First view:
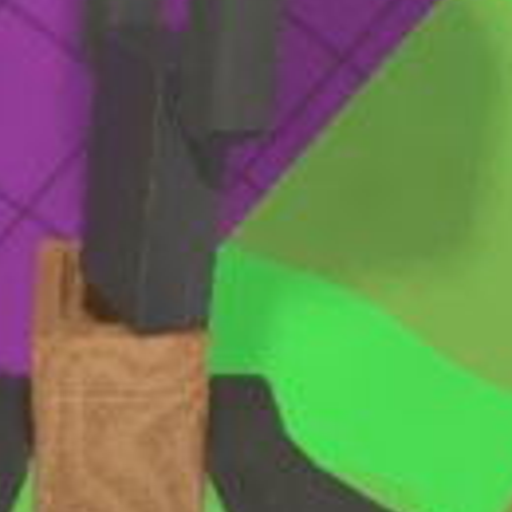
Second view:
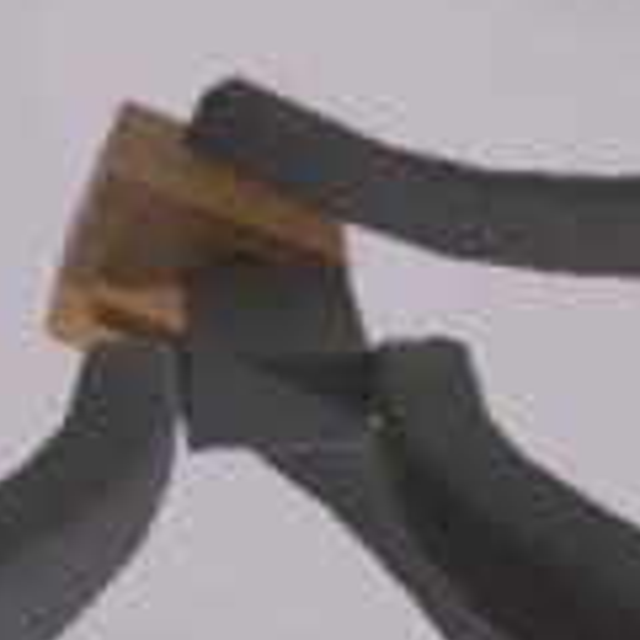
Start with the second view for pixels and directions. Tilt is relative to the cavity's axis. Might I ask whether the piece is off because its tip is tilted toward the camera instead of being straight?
No
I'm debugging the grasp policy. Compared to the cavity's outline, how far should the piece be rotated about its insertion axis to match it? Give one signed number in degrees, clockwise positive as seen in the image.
23°
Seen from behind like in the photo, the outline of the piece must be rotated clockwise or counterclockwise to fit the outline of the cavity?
clockwise
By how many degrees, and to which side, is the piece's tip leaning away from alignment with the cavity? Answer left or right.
2 degrees, left
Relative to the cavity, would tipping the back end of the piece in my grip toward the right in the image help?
No
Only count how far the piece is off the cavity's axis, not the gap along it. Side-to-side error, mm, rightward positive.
5.9 mm
